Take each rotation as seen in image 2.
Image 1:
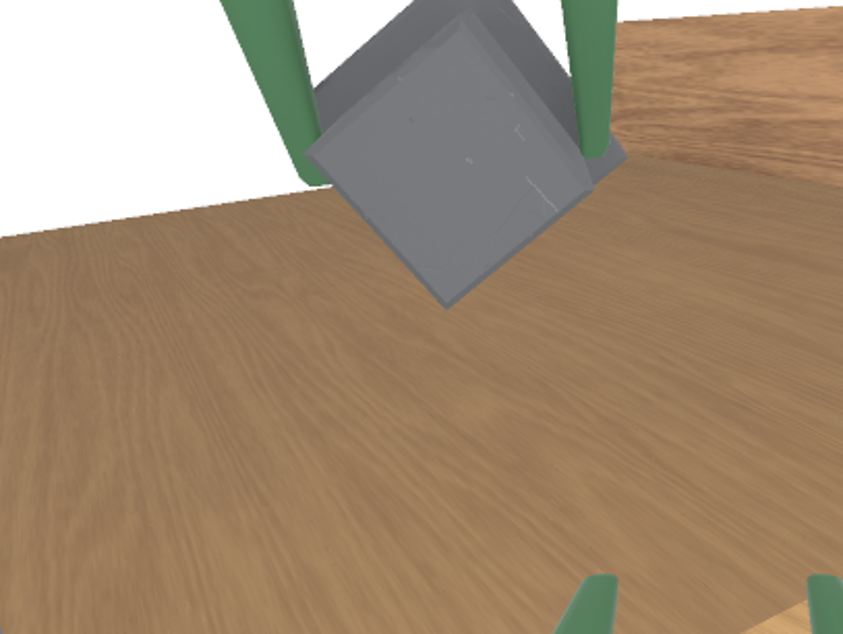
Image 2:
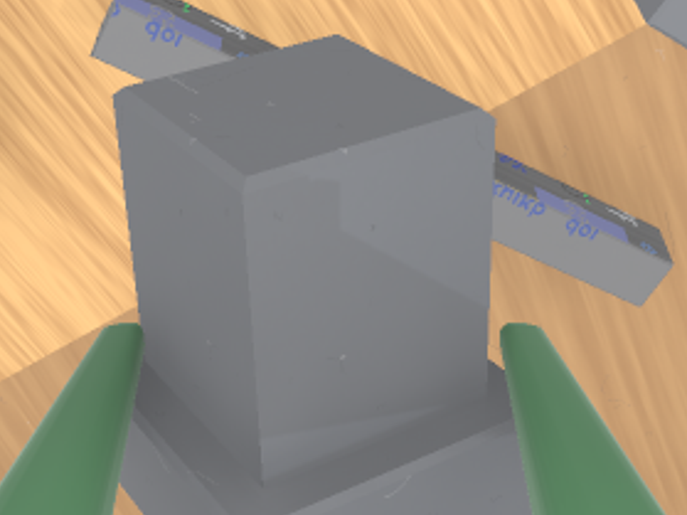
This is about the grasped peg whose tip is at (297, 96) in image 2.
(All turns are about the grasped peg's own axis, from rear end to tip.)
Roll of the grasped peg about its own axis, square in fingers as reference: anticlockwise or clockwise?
Anticlockwise
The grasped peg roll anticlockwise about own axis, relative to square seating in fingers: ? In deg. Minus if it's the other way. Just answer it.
32
